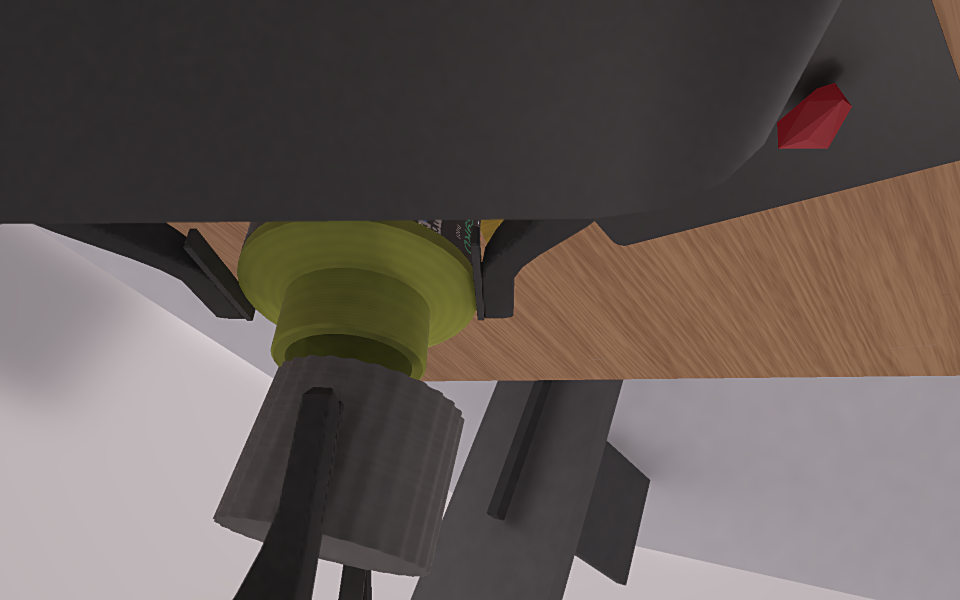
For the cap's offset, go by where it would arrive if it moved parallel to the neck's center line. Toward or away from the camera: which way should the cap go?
Away from the camera
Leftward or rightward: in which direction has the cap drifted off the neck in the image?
Rightward
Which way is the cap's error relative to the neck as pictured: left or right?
Right
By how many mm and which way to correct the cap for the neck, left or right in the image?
5.3 mm left
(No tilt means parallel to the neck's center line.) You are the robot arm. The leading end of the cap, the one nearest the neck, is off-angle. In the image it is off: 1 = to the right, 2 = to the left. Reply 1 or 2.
1
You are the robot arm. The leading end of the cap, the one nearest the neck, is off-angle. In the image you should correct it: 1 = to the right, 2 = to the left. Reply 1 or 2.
2
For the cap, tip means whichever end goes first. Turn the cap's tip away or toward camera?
away
